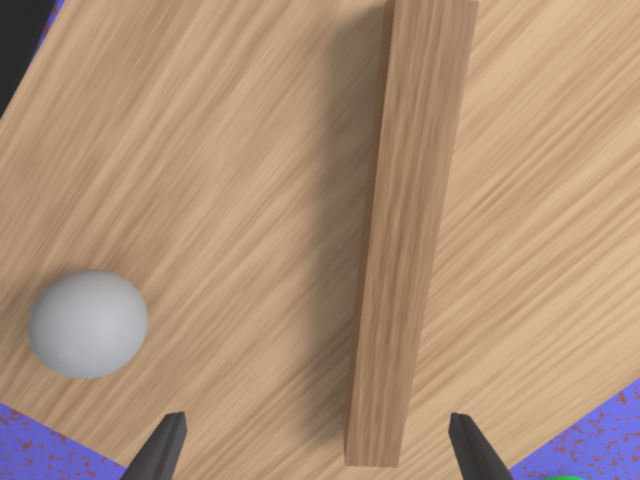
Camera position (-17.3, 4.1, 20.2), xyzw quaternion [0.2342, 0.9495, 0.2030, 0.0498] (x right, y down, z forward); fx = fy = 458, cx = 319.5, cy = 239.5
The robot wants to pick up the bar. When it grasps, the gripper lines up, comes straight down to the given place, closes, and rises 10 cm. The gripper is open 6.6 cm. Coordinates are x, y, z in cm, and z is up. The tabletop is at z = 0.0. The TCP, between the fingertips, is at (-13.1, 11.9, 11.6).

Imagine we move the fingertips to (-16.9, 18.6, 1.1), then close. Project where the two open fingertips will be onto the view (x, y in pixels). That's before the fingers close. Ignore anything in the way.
(383, 320) and (515, 321)

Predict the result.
A finger hits the bar on the way in.

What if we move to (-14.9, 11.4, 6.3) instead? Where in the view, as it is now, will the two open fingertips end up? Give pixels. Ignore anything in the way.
(262, 273) and (453, 274)
